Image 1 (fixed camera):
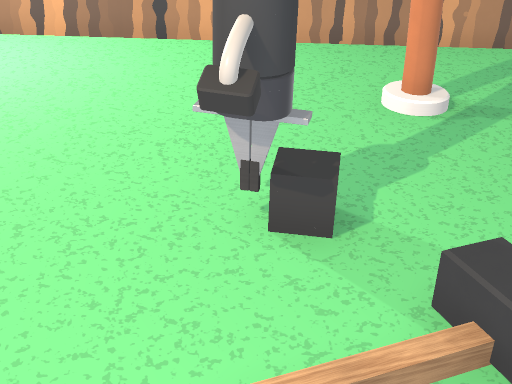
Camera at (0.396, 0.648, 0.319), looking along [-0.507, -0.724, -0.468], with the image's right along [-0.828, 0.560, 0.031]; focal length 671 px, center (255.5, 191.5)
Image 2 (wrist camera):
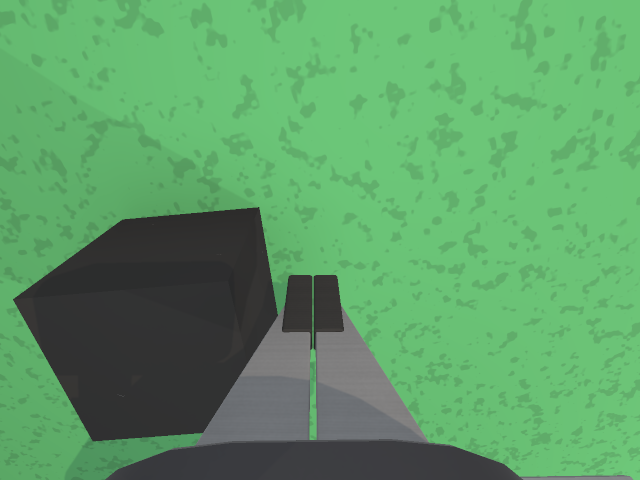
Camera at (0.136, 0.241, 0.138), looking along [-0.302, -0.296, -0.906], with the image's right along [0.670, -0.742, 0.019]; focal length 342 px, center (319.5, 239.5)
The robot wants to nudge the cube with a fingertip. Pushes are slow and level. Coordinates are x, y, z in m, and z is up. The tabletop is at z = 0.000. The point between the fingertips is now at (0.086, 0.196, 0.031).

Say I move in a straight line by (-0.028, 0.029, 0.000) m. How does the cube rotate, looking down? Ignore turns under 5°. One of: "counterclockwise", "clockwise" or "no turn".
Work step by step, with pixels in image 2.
The push goes from (313, 283) to (201, 287).
In image 2, it goes mostly left.
The center of mass is at (184, 312).
The push's line passes above the center of mass.
Pushing left, above the center of mass, turns it counterclockwise.
Answer: counterclockwise

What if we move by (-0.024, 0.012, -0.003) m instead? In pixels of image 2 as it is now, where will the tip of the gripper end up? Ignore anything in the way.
(248, 300)

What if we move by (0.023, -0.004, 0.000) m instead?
(364, 248)

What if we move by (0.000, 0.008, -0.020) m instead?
(298, 246)
